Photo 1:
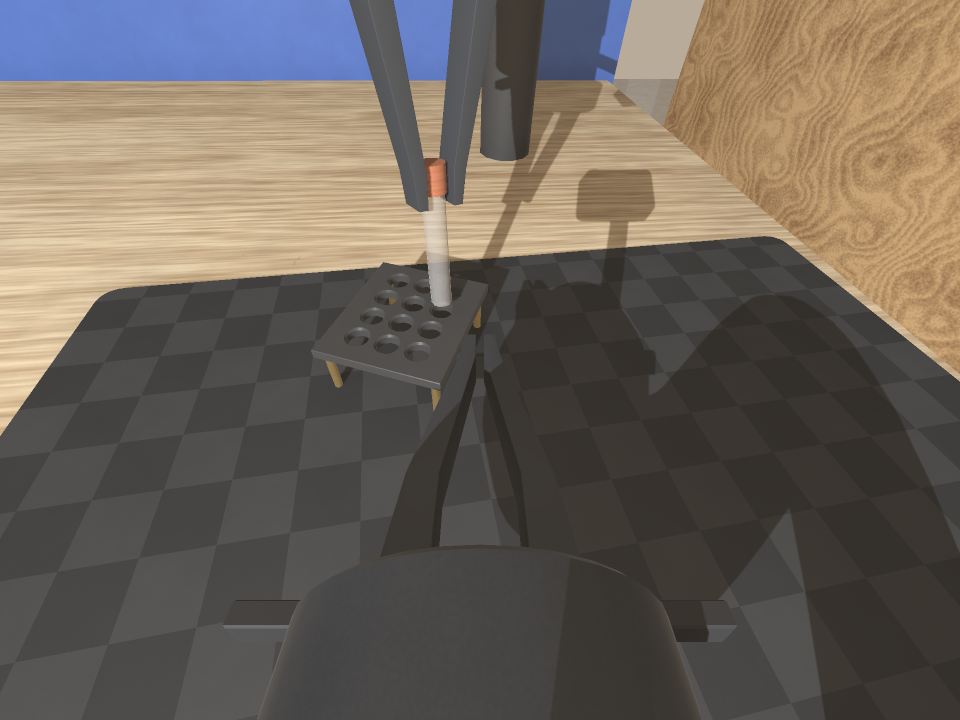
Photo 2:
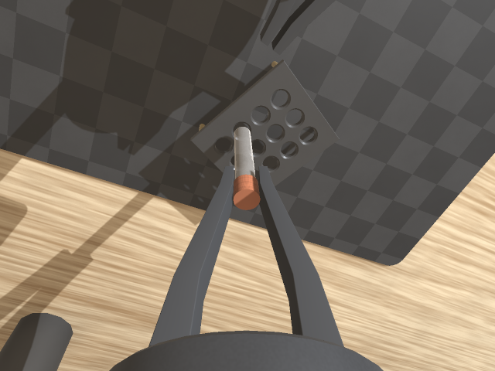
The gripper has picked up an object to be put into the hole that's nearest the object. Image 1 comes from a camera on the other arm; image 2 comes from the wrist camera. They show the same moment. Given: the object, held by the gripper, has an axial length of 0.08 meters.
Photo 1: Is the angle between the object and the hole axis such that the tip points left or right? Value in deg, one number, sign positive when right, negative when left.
1

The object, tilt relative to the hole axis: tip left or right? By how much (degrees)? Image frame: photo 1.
1° right

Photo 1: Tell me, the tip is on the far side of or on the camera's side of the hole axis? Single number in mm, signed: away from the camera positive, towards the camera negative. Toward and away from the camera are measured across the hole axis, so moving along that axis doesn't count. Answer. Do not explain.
-0.8

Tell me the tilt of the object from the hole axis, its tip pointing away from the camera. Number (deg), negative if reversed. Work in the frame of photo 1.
-7

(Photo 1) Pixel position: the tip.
(441, 301)

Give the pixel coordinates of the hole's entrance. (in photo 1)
(441, 309)

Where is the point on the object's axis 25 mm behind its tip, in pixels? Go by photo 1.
(438, 264)

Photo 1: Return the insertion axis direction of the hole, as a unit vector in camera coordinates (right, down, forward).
[-0.03, 0.67, 0.74]

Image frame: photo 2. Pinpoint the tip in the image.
(242, 133)

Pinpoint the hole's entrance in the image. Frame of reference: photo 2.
(241, 131)

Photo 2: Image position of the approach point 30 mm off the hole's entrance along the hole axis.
(244, 146)

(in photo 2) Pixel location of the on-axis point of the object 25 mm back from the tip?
(243, 150)

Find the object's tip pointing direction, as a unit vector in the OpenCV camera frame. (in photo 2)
[-0.04, -0.60, 0.80]

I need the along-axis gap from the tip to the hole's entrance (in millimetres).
7.1

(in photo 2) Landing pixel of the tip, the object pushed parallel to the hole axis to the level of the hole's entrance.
(241, 130)

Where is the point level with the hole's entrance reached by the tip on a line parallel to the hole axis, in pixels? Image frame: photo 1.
(442, 310)

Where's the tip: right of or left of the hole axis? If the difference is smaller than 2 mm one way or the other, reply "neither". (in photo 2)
neither

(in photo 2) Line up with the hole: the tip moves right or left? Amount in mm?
0.2 mm left
